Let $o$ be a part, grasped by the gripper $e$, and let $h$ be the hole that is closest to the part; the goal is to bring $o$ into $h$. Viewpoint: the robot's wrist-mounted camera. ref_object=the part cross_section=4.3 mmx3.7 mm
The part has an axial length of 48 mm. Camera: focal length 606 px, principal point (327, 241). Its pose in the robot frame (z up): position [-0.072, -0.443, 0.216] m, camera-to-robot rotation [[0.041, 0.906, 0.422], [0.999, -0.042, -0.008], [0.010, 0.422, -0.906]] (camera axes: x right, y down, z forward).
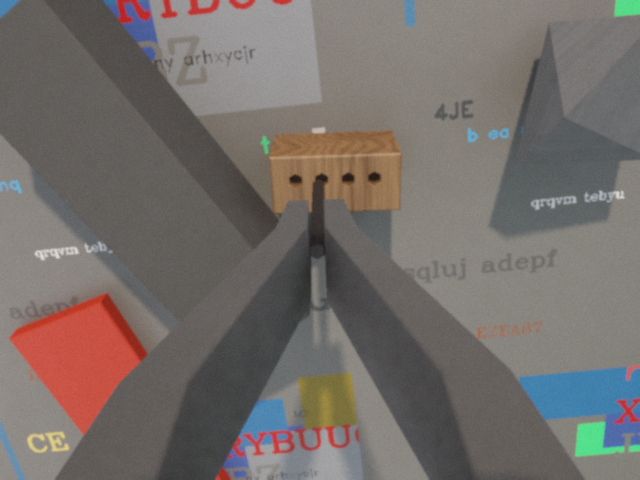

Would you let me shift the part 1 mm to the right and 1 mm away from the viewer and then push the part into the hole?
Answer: Yes. It's already straight, so go ahead.
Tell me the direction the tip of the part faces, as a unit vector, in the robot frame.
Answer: [0.00, 0.01, -1.00]
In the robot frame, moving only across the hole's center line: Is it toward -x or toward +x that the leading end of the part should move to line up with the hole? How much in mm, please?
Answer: +x, 1 mm
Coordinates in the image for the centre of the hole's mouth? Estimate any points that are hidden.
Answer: (321, 180)
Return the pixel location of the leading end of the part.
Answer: (318, 185)
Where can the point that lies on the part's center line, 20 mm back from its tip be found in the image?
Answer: (318, 208)
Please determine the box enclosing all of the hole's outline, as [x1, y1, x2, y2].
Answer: [315, 173, 328, 186]
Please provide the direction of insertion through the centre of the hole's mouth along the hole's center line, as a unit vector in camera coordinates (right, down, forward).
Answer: [-0.01, -0.42, 0.91]
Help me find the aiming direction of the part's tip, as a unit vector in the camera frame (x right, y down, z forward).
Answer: [0.00, -0.42, 0.91]
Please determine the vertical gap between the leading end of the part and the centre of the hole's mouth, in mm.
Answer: 7 mm
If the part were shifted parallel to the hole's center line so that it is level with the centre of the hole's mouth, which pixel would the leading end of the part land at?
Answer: (318, 178)
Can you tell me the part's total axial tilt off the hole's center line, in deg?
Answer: 0°
